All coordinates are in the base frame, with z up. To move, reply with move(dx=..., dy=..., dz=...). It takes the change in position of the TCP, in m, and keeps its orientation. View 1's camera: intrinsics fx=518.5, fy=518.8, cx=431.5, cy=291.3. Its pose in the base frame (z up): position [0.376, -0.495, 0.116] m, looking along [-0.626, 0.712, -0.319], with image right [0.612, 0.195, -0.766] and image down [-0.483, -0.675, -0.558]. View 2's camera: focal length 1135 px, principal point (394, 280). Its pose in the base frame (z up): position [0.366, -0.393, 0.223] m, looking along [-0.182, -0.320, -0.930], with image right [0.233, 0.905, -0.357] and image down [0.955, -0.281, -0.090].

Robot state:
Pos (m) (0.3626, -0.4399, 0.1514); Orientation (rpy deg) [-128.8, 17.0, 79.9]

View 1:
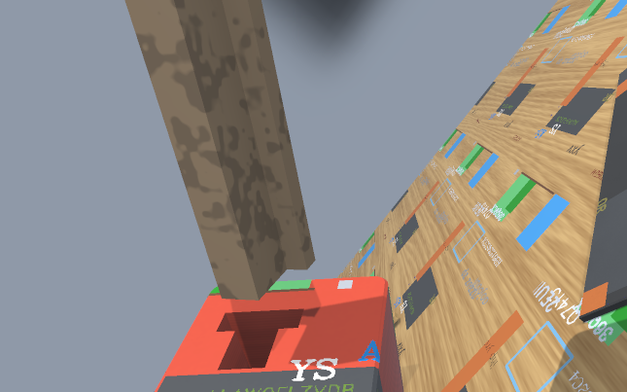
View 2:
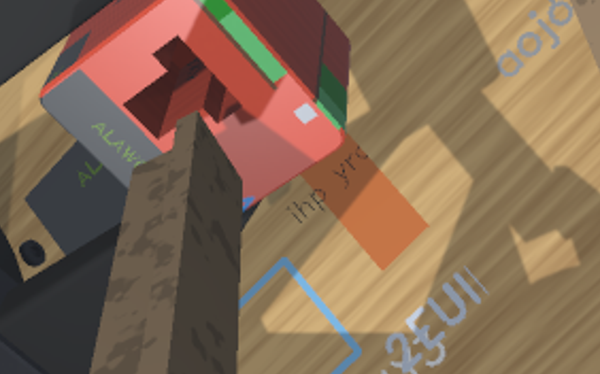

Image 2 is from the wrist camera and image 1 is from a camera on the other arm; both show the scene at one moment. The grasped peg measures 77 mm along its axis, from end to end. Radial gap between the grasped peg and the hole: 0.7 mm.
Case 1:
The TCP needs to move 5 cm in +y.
move(dx=0.0000, dy=0.0500, dz=0.0000)
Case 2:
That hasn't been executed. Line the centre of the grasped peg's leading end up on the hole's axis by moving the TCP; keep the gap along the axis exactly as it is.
move(dx=-0.0027, dy=-0.0003, dz=0.0028)
